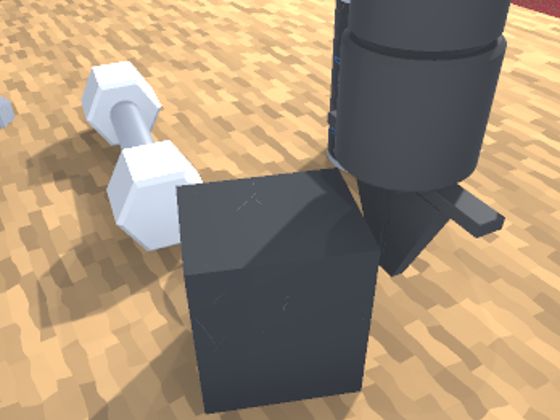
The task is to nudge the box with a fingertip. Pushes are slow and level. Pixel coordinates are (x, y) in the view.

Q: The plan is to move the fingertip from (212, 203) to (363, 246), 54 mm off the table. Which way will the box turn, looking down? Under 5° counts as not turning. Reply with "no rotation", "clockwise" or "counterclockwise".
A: clockwise
